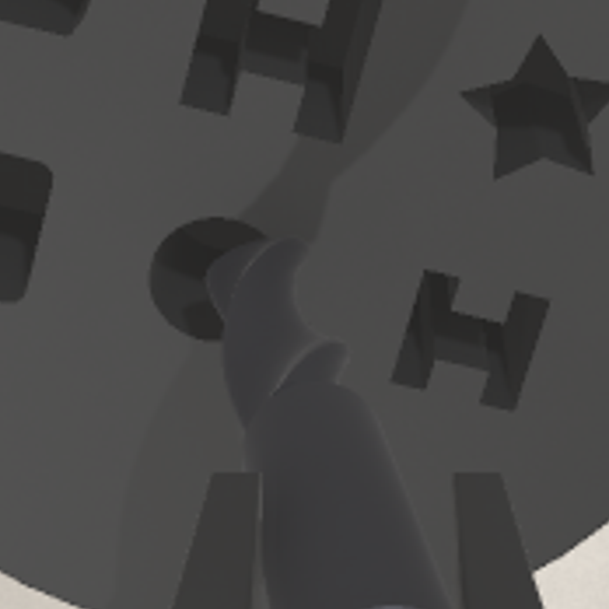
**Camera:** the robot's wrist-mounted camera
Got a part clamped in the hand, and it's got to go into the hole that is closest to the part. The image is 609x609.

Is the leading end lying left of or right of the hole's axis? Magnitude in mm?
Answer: Right, 4.5 mm

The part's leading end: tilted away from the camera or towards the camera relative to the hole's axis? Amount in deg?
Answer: Away, 11°

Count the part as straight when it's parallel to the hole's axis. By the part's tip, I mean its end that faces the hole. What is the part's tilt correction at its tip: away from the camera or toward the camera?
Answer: The tip needs 11° toward the camera.

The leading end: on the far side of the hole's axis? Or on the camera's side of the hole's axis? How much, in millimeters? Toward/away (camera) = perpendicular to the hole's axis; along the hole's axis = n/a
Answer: Camera's side, 4.3 mm

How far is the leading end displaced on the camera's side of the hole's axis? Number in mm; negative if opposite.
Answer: 4.3

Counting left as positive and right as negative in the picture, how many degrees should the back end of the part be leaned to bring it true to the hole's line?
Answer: 7°

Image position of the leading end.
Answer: [258, 264]

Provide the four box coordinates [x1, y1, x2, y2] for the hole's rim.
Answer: [149, 218, 286, 341]

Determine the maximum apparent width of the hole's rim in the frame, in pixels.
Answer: 138 px

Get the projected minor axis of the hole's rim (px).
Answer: 124 px

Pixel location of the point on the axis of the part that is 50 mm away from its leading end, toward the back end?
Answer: [310, 443]

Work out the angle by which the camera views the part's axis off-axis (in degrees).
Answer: 19°

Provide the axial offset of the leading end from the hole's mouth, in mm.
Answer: 2.9 mm

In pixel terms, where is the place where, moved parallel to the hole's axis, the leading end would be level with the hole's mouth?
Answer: [259, 252]

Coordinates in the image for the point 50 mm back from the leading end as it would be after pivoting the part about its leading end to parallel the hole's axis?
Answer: [229, 536]

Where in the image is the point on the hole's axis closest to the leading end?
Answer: [215, 292]
